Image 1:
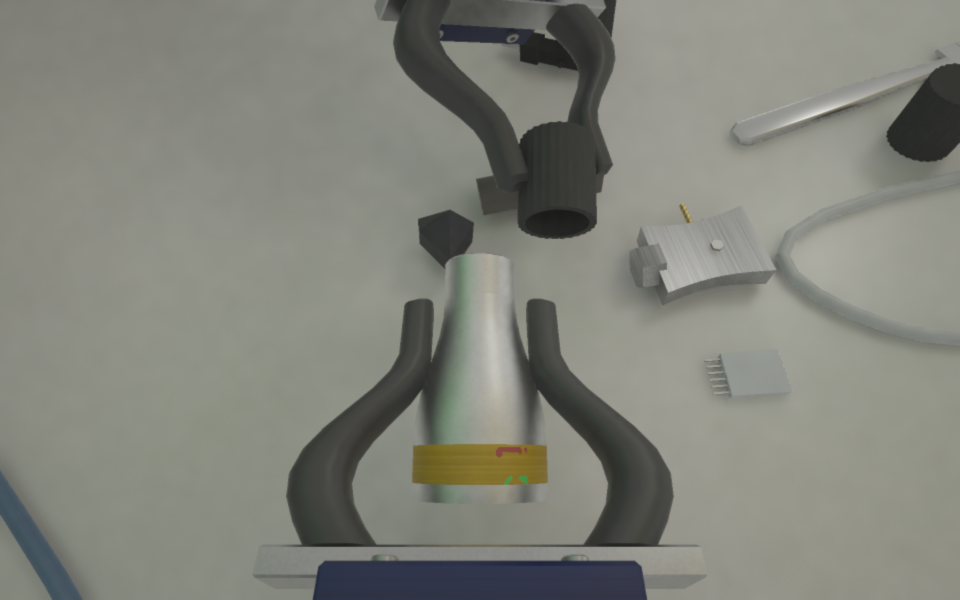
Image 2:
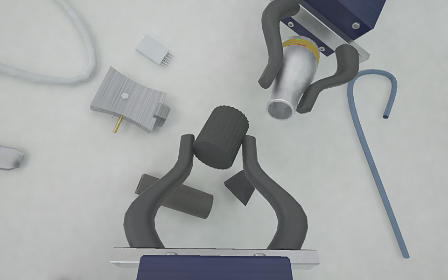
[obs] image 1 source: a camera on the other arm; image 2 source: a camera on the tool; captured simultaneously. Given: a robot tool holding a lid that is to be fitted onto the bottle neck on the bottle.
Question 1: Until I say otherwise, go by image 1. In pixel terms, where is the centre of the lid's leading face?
[556, 223]
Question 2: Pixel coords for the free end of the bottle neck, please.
[479, 265]
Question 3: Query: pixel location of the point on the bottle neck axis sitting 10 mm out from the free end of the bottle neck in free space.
[479, 233]
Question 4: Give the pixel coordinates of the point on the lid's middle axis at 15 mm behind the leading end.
[556, 182]
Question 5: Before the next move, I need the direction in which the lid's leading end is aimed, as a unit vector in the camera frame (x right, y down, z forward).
[-0.04, 0.96, -0.28]
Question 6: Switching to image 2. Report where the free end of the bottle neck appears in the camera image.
[279, 110]
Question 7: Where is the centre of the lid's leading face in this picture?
[230, 120]
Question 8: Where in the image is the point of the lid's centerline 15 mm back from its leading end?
[221, 137]
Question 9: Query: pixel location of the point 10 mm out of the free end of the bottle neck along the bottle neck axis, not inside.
[276, 121]
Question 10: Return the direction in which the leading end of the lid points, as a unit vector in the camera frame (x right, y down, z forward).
[0.37, -0.73, 0.57]
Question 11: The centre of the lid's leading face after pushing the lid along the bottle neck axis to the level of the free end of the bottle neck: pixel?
[239, 100]
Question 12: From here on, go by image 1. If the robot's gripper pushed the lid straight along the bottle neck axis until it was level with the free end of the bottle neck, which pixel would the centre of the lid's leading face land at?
[559, 279]
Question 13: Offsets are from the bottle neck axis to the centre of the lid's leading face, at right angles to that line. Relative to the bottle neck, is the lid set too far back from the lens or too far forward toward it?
Too far back from the lens, 14.9 mm.
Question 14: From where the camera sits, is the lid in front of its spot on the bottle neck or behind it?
behind
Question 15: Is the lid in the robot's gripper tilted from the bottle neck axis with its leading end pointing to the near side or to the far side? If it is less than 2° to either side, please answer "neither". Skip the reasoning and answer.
neither
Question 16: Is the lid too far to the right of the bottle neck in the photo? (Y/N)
Y
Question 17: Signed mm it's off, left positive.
-24.0 mm
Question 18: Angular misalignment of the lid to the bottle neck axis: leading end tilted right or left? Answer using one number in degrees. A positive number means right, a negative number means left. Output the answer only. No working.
-2
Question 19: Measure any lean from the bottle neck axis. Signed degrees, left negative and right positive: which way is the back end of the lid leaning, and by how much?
+2°
